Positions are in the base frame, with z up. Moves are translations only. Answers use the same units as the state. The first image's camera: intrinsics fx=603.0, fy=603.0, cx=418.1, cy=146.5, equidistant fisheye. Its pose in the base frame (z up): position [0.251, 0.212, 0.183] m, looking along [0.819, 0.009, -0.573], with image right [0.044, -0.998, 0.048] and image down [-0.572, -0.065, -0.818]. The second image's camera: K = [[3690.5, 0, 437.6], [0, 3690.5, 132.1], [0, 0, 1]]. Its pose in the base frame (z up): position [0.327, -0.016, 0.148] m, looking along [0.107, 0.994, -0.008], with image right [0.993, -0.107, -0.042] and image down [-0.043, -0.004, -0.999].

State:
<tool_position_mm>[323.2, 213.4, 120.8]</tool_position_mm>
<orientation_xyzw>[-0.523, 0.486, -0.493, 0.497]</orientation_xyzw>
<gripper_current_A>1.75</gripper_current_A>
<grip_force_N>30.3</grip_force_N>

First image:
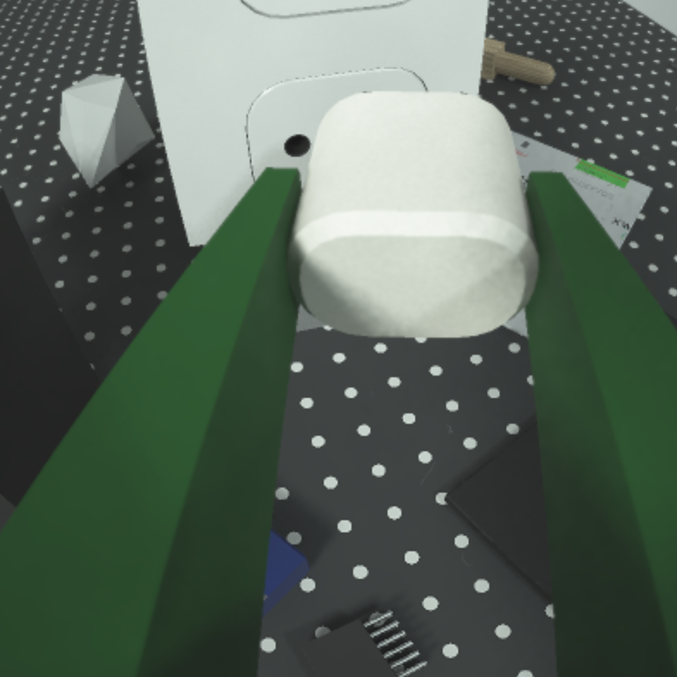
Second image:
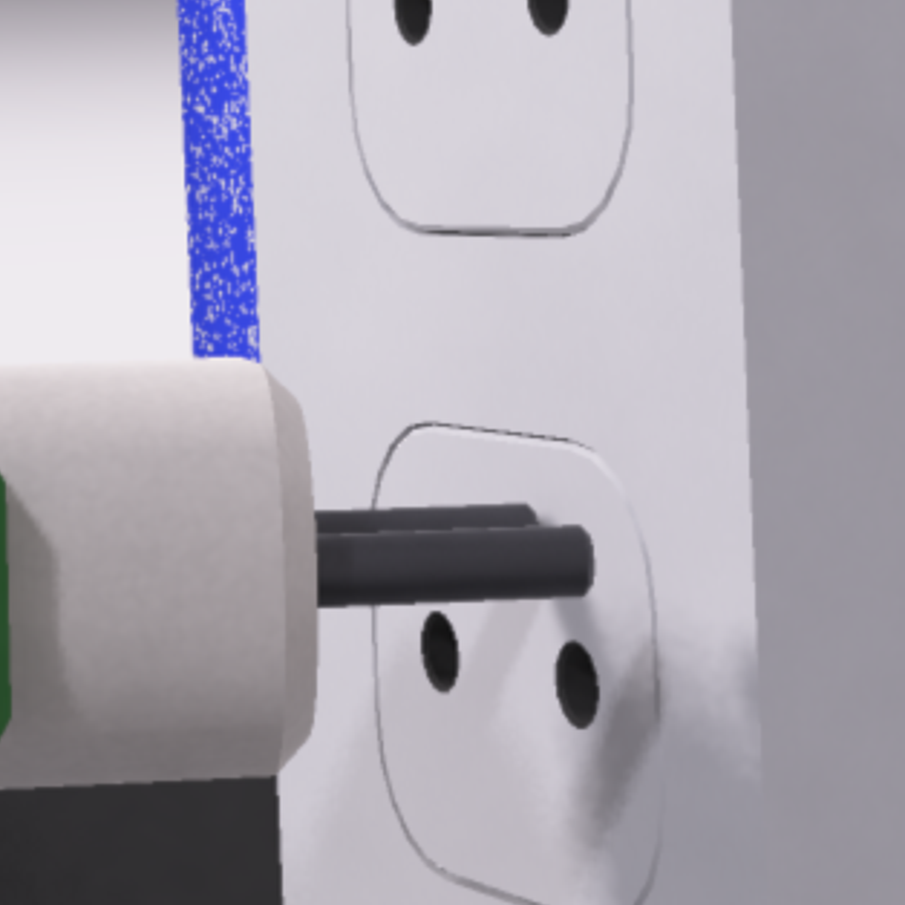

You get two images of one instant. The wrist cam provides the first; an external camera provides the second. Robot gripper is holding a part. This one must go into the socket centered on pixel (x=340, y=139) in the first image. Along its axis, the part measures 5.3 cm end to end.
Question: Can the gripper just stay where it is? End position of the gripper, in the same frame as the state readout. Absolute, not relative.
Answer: [323.2, 213.4, 120.8]
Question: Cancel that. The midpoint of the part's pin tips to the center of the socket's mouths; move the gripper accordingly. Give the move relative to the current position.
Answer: [-2.0, 15.4, -9.7]
